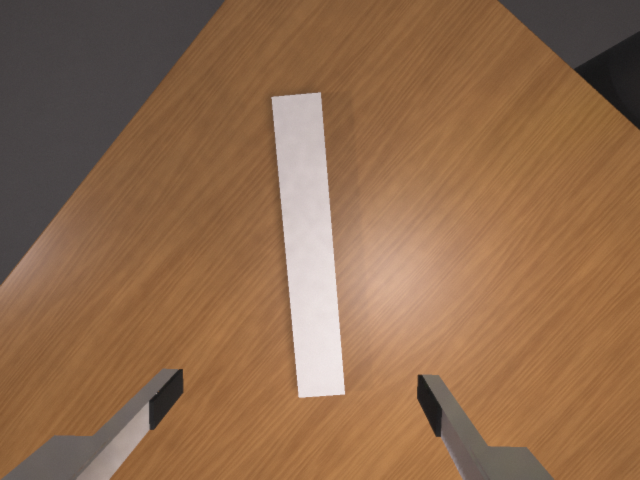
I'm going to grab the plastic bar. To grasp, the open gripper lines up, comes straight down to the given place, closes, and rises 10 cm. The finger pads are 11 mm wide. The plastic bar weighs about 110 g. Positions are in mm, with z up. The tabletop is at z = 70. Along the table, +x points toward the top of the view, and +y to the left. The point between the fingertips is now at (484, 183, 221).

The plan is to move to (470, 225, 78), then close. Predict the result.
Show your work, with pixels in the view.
Open fingertips: (202, 316) and (323, 319)
Their height above the table: 8 mm
Way in: a finger hits the plastic bar at (325, 315).
Answer: A finger hits the plastic bar on the way in.

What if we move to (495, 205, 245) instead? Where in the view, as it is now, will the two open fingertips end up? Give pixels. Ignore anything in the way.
(102, 379) and (375, 385)

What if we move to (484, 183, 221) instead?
(184, 380) and (417, 386)
